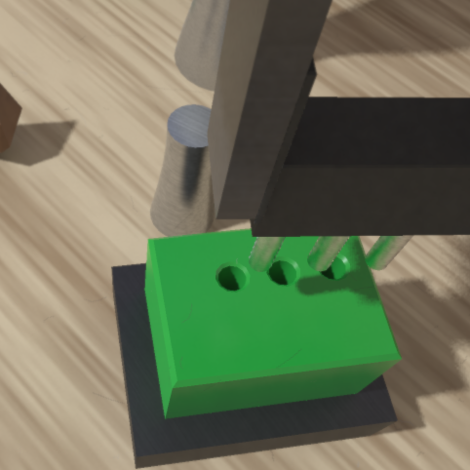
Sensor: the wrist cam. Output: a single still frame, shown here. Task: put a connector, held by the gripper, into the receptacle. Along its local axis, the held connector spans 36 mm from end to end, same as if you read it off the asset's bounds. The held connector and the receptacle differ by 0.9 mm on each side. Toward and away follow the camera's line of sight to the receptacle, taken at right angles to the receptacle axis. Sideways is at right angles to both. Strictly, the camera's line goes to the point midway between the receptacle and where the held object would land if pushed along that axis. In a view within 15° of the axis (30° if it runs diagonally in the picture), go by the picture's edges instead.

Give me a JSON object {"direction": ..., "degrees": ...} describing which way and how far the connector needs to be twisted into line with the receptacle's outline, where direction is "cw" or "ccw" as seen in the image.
{"direction": "ccw", "degrees": 6}

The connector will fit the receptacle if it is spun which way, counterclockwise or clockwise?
counterclockwise

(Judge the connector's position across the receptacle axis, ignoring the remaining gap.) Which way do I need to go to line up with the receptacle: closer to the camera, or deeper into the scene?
Deeper into the scene.

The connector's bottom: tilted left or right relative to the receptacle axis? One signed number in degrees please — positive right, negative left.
0

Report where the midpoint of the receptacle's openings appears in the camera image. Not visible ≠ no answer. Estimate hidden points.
(283, 271)

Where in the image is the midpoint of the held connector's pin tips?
(318, 261)

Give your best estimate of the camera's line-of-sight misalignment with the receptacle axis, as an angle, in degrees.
33 deg

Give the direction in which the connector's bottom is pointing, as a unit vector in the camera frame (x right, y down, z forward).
[-0.05, 0.40, 0.91]

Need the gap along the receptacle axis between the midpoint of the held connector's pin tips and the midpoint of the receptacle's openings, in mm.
15 mm

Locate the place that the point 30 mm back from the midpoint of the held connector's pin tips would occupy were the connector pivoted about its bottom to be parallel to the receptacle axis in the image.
(381, 159)

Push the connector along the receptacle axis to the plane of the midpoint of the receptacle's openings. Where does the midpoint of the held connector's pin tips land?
(298, 294)
